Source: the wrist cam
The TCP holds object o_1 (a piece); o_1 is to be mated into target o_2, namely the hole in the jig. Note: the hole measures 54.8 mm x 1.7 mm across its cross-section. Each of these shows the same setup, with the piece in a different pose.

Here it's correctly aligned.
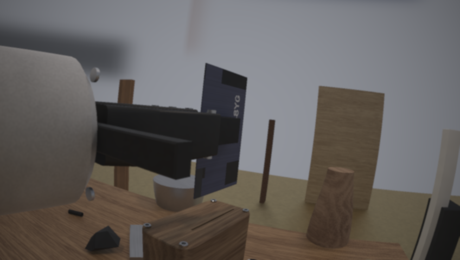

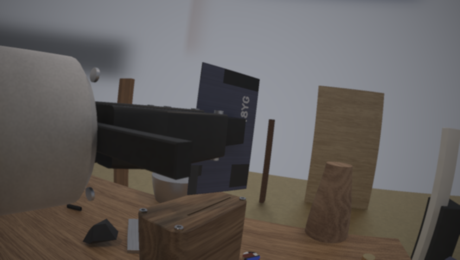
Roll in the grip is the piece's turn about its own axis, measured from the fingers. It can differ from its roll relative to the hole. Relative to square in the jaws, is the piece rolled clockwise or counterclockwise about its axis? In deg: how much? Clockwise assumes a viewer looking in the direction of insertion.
Clockwise, 17°
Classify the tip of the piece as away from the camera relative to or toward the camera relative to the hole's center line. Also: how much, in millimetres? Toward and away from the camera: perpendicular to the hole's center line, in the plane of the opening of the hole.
Toward, 5.9 mm
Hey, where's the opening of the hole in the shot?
x=211, y=205
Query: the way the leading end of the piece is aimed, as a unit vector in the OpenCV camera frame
[-0.12, 0.99, 0.03]

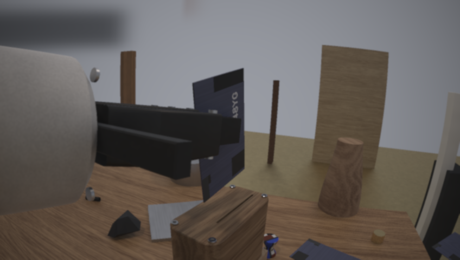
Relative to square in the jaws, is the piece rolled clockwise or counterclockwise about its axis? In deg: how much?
Clockwise, 3°
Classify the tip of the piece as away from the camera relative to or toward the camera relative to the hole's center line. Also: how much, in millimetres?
Away, 5.7 mm
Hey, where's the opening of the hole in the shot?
x=236, y=207
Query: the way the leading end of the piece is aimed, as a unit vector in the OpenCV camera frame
[0.03, 0.92, 0.40]

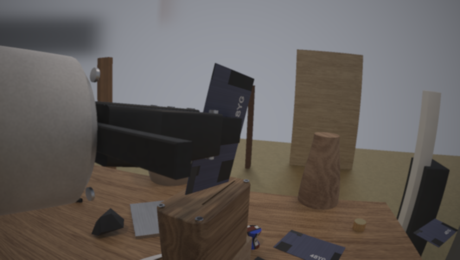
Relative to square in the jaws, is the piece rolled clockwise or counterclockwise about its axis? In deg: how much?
Counterclockwise, 1°
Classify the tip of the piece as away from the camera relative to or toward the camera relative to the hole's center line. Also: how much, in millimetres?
Toward, 16.5 mm
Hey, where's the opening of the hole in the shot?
x=220, y=191
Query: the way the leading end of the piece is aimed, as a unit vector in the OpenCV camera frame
[-0.24, 0.96, 0.14]

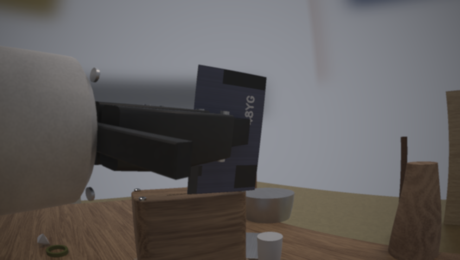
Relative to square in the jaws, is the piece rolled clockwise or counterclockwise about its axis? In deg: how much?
Clockwise, 30°
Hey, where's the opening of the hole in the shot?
x=201, y=192
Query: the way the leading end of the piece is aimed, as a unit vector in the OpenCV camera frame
[-0.10, 0.99, 0.07]

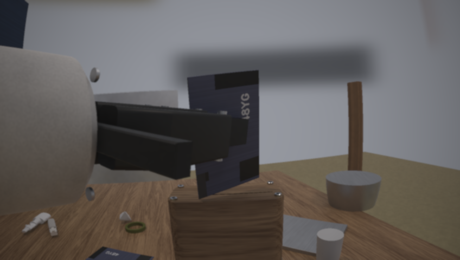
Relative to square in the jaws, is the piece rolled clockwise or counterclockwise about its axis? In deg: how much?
Clockwise, 26°
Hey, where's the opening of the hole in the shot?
x=237, y=193
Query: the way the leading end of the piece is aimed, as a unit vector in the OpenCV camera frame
[0.04, 0.95, 0.32]

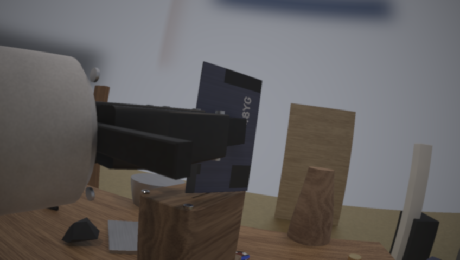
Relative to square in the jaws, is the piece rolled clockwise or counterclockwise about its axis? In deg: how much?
Clockwise, 21°
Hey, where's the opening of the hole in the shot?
x=212, y=191
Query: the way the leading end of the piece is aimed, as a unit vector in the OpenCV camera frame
[-0.13, 0.99, -0.01]
